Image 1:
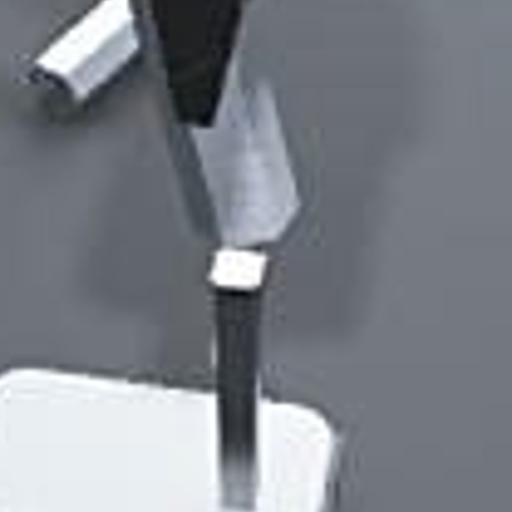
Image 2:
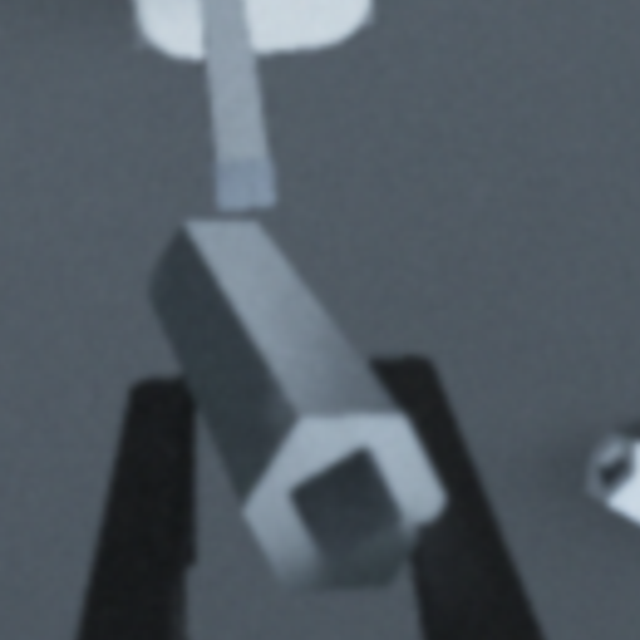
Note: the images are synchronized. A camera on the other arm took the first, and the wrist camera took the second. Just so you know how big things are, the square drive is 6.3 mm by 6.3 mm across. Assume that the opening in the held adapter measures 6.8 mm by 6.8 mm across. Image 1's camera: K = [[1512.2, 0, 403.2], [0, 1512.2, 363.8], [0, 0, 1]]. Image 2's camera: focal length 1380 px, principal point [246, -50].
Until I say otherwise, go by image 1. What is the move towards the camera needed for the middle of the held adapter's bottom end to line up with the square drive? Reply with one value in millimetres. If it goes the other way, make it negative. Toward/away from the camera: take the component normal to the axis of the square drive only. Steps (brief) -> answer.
Image 1: leading end at [247, 221], square drive at [238, 268]
Image 2: leading end at [214, 281], square drive at [244, 183]
Let g be the gap along the axis, d the offset away from image 1's camera, and s the offset to the right in image 1
s ≈ 1.3 mm
In image 1 it looks 6.5 mm out along the axis: 0.7 g + 0.71 d = 6.5
In image 2 it looks -4.3 mm across the axis (right is positive): 0.99 d + 0.15 s = -4.3
Solving: g = 13.9 mm, d = -4.5 mm
Answer: -4.5

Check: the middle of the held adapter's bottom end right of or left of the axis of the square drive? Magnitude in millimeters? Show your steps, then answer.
Leading end at [247, 221], square drive at [238, 268]
Gap along the axis ≈ 13.9 mm
Pushed straight on, it lands at [247, 291]
Its miss has a component of 9.1 px right
Scale that way ≈ 6.9 px/mm
Offset = 9.1 / 6.9 = 1.3 mm
Answer: 1.3 mm right

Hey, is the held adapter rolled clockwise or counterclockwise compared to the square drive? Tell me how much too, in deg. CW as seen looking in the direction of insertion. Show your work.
Across its leading end, its midline runs from [198, 234] to [296, 208]
Matched to the square drive, that would run from [199, 225] to [296, 217]
So it's rolled about 19° counterclockwise
Answer: 19 deg counterclockwise

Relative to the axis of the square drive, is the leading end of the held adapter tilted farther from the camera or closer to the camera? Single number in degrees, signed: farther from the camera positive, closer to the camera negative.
-13

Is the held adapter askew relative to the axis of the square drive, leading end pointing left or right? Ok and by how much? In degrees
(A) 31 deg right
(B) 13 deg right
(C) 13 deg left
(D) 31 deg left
B

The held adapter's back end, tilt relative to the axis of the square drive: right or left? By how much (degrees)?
13 deg left

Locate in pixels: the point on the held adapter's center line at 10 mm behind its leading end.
[230, 158]

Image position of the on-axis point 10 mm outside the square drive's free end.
[237, 219]

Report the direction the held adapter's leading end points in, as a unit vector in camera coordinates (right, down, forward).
[0.17, 0.79, 0.58]

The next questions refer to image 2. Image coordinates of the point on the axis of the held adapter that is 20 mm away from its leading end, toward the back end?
[261, 360]

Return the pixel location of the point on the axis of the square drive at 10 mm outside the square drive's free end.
[251, 237]

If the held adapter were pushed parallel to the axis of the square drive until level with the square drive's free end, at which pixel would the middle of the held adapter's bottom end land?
[208, 204]

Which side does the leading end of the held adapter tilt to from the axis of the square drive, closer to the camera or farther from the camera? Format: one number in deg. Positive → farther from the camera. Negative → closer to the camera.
16
